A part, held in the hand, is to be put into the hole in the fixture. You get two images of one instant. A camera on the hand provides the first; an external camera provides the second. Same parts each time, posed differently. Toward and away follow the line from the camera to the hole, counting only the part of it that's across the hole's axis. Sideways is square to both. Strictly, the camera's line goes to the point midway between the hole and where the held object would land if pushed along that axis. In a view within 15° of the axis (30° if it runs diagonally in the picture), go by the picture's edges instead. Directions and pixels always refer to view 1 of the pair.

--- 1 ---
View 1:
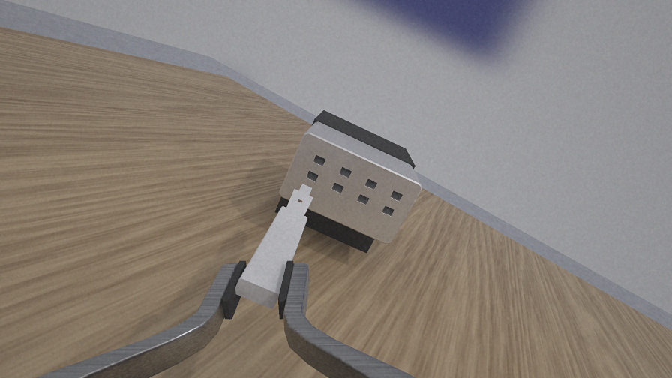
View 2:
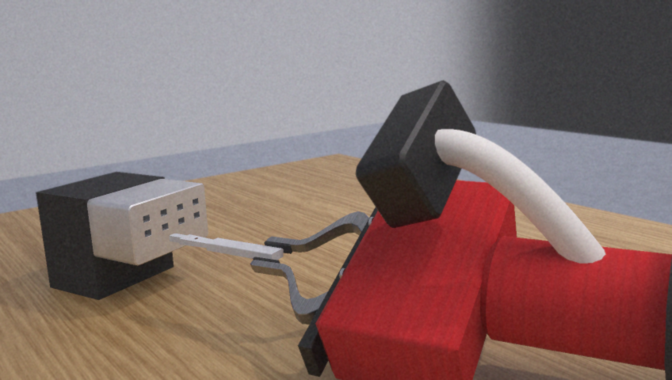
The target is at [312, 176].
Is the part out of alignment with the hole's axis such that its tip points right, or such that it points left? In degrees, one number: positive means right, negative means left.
0
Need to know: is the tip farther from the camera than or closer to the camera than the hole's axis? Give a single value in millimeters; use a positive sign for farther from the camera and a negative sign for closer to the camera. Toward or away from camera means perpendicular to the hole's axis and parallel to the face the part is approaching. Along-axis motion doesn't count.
0
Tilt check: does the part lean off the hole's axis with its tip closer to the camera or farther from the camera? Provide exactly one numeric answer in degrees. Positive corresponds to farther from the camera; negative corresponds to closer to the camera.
0
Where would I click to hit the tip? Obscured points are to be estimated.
[306, 189]

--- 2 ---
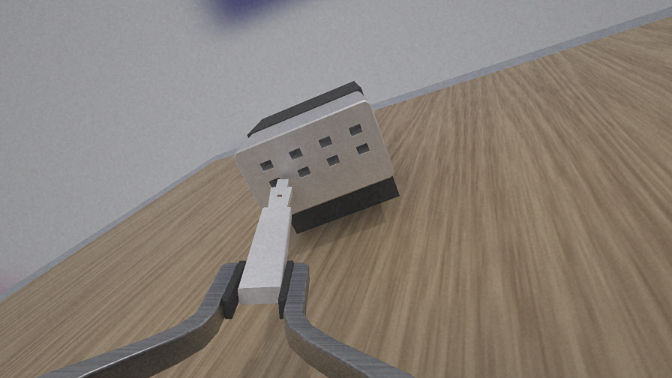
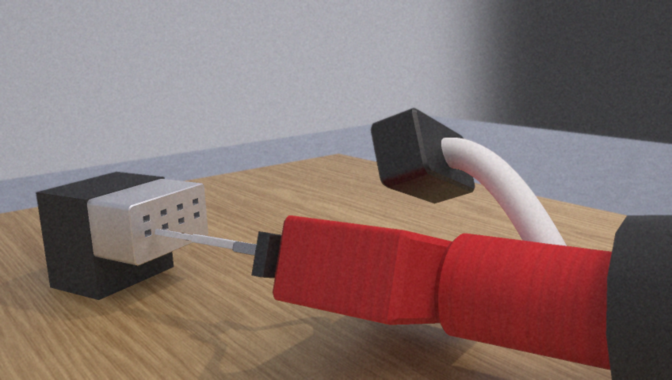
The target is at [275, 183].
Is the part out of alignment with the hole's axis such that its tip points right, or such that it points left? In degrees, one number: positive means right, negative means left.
-2
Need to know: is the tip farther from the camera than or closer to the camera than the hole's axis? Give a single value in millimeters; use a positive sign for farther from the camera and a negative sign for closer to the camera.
-3
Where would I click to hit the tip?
[283, 182]
